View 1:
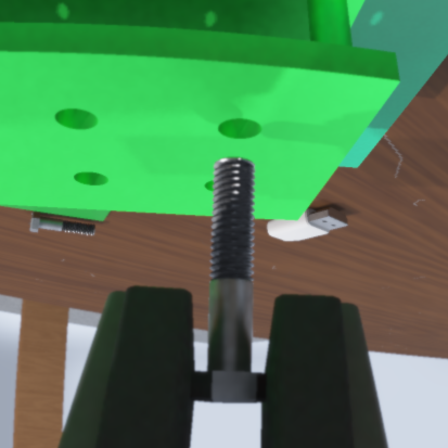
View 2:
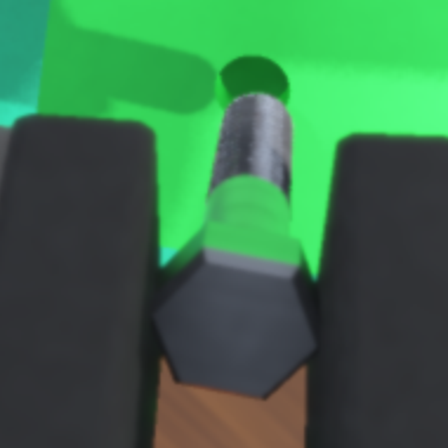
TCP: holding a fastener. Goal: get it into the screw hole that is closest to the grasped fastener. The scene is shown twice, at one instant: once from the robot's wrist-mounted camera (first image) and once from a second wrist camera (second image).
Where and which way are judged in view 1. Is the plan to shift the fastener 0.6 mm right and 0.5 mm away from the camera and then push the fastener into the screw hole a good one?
No. Swing the fastener's tail end 3° toward the camera, pivoting on its tip. Then make that move, and push it straight in.
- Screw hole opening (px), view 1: (239, 129)
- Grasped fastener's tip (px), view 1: (234, 164)
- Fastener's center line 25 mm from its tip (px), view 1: (228, 382)
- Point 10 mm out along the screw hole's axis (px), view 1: (239, 206)
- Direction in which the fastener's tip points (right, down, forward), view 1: [0.03, -0.96, 0.28]
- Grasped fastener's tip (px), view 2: (256, 125)
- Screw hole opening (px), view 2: (252, 90)
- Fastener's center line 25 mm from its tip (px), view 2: (237, 309)
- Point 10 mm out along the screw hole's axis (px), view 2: (243, 149)
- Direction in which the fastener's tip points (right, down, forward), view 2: [0.05, -0.23, 0.97]
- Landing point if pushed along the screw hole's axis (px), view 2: (260, 97)
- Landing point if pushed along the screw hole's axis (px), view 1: (235, 126)
